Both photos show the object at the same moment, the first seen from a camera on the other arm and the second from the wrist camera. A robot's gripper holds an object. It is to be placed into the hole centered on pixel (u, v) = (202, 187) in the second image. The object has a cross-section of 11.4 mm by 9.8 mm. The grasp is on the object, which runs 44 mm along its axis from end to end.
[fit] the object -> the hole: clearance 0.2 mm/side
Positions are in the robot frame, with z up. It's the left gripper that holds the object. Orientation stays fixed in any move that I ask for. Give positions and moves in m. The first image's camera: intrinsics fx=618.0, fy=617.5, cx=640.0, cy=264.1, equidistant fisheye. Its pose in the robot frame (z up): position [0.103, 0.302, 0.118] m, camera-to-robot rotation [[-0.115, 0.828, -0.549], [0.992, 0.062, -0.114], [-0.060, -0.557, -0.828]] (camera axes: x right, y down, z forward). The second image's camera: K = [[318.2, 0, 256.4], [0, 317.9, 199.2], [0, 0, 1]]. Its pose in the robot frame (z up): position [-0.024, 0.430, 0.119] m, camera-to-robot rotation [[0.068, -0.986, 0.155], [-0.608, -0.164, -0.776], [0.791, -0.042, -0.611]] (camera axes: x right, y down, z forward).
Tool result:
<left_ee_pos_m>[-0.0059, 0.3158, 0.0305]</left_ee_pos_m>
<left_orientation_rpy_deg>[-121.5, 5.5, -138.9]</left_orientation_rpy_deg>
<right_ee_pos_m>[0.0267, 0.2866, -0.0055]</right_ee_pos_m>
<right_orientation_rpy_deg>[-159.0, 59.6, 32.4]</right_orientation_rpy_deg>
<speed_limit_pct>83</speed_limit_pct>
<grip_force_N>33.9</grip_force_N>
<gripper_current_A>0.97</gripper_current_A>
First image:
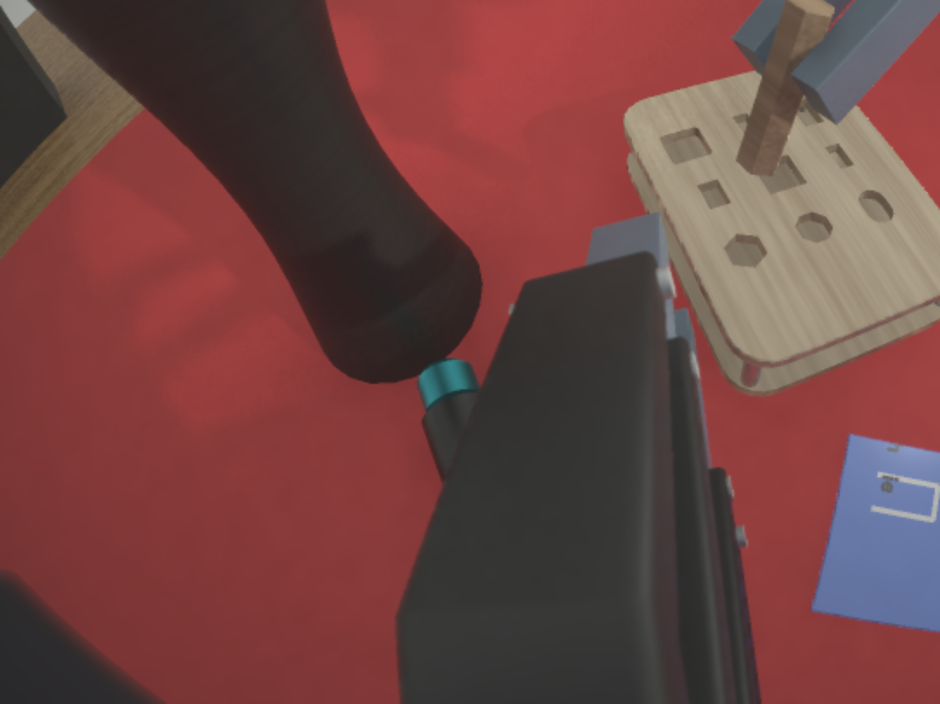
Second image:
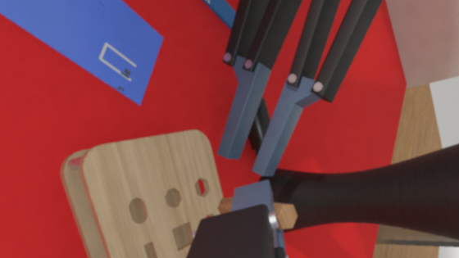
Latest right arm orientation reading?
[-159.0, 59.6, 32.4]
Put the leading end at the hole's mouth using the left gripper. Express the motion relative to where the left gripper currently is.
[0.0119, -0.0011, -0.0209]
